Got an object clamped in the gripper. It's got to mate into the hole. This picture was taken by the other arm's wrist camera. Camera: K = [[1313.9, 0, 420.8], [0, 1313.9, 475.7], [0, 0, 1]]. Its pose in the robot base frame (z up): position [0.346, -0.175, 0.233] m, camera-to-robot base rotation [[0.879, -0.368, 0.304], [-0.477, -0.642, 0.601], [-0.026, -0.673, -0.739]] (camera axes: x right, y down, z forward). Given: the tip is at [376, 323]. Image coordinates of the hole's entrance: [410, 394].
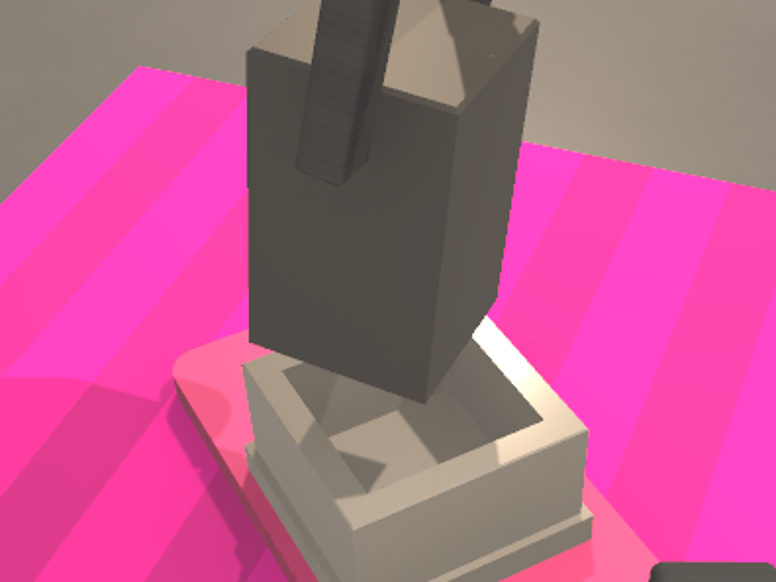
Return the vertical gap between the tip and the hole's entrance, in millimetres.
20.1 mm
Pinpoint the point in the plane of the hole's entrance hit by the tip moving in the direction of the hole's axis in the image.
[381, 396]
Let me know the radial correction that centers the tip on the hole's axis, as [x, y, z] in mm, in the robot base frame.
[5.4, -2.5, 0.0]
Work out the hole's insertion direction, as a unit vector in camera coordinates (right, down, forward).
[0.03, 0.67, 0.74]
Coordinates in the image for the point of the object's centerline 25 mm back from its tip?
[384, 215]
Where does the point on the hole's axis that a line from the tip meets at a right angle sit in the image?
[406, 321]
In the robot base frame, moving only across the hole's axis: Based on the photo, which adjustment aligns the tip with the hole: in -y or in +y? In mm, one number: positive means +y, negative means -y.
-2.5
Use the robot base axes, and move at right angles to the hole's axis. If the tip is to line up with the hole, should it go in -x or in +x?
+x
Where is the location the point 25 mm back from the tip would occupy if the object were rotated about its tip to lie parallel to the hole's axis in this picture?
[369, 219]
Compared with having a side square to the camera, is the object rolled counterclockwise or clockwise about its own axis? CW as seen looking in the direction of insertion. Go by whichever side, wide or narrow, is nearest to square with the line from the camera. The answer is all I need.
Clockwise
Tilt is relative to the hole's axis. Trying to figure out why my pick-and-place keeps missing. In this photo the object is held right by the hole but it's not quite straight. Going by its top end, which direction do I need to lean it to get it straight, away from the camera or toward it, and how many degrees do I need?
Toward the camera, 3°
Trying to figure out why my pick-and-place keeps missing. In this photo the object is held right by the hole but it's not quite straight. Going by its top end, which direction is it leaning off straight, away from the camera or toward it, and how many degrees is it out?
Away from the camera, 3°
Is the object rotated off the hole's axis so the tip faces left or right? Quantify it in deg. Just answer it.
Left, 6 degrees
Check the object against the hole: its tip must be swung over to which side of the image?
Right
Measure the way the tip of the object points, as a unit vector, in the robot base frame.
[-0.12, 0.01, -0.99]
